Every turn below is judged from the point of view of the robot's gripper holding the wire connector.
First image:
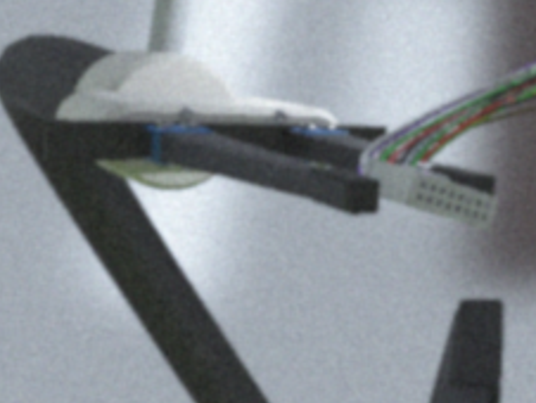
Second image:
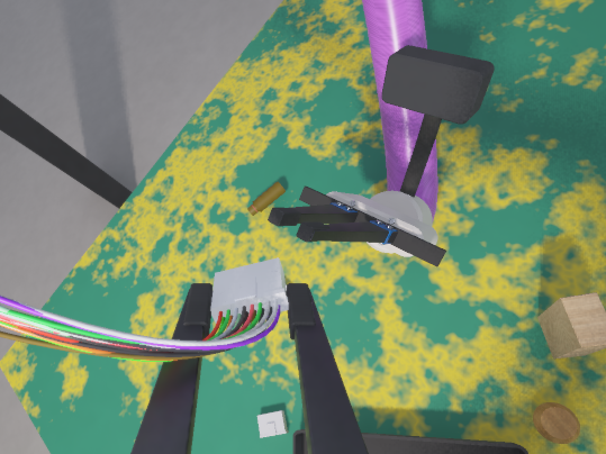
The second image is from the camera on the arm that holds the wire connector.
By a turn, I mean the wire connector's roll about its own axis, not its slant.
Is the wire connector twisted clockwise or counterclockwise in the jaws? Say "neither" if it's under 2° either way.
counterclockwise
